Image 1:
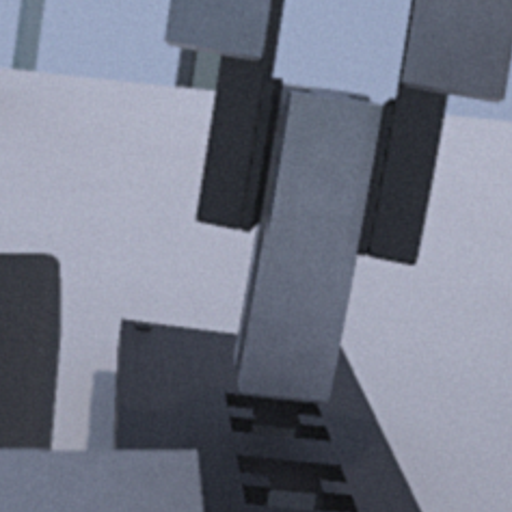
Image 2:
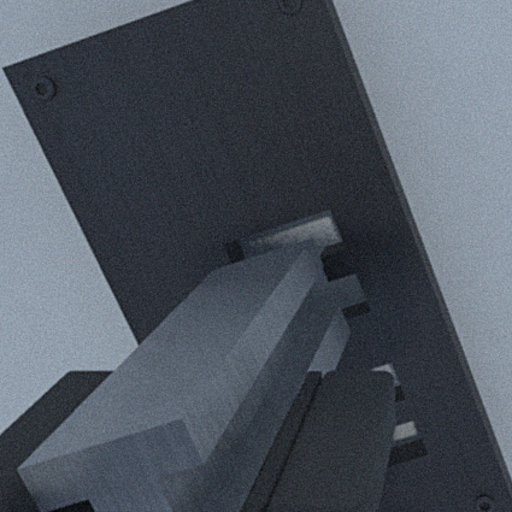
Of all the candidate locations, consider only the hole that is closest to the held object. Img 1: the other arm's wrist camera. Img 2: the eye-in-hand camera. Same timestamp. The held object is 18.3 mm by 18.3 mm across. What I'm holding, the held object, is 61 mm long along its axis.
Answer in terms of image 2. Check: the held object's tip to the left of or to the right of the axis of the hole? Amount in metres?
0.0007 m left
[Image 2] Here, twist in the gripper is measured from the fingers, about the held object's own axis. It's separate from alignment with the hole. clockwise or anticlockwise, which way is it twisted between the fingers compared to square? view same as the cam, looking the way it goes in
anticlockwise
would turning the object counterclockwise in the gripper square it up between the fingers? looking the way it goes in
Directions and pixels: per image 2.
no
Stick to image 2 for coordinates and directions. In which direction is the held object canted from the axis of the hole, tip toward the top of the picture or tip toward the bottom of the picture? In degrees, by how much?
0 deg
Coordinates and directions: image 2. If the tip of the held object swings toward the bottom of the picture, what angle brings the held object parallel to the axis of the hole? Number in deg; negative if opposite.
0
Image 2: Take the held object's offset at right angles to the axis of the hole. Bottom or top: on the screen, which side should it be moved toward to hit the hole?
top
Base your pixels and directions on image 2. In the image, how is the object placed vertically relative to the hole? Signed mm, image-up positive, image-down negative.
-1.0 mm
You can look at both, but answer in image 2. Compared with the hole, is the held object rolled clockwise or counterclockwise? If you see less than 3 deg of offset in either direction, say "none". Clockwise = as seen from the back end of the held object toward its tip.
none
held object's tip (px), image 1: [279, 380]
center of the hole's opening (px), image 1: [276, 416]
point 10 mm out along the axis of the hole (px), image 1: [285, 373]
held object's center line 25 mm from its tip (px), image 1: [300, 266]
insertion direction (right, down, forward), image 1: [-0.14, 0.99, 0.09]
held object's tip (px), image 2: [282, 301]
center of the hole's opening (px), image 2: [297, 278]
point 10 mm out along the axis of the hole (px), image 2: [284, 298]
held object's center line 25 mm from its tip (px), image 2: [240, 364]
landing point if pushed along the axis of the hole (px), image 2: [294, 283]
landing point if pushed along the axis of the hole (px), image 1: [272, 417]
